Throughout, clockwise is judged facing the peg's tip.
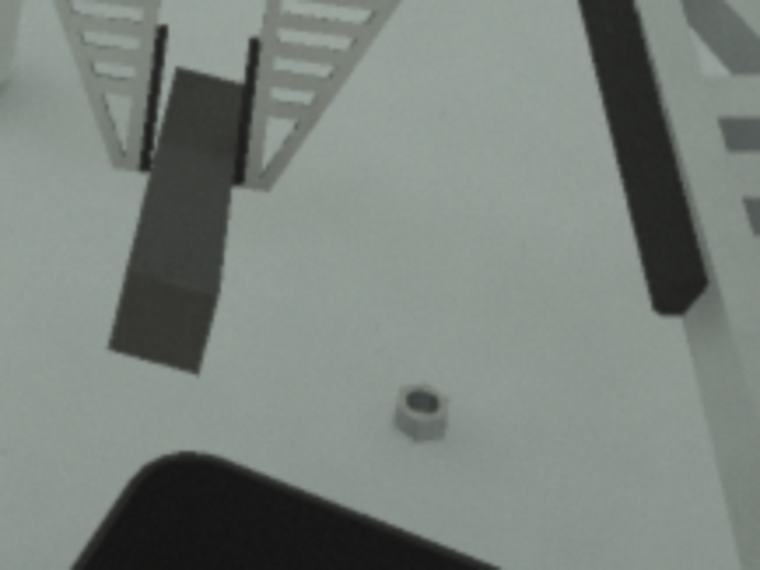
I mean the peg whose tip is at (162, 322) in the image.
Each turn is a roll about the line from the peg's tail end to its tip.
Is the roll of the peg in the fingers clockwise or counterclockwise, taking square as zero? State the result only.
Clockwise
